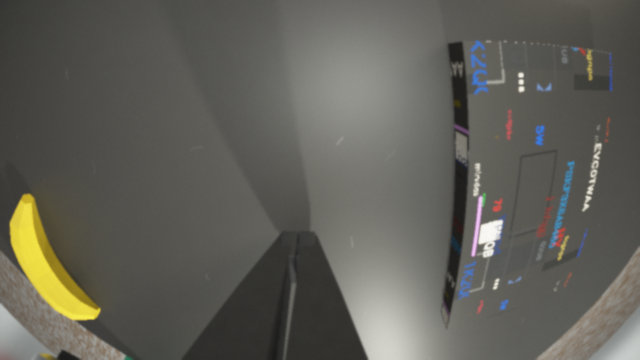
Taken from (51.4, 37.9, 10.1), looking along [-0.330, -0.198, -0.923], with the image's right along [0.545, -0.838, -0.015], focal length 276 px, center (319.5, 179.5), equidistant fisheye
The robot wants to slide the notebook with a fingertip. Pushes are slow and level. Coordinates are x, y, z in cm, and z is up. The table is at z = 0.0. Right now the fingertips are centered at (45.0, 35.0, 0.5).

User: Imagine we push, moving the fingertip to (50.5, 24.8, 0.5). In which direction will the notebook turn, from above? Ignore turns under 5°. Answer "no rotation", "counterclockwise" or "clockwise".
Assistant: counterclockwise
